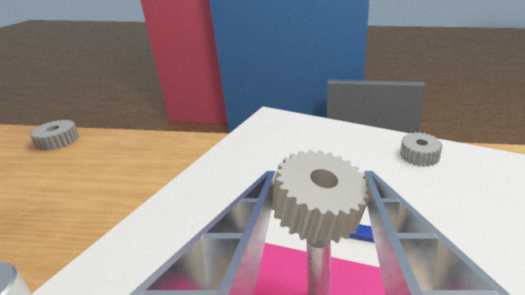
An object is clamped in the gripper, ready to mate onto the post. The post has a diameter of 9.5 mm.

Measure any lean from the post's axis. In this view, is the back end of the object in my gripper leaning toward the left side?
No
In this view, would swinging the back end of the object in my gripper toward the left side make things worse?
No
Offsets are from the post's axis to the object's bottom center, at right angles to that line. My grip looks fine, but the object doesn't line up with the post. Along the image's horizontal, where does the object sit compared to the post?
To the left of it.
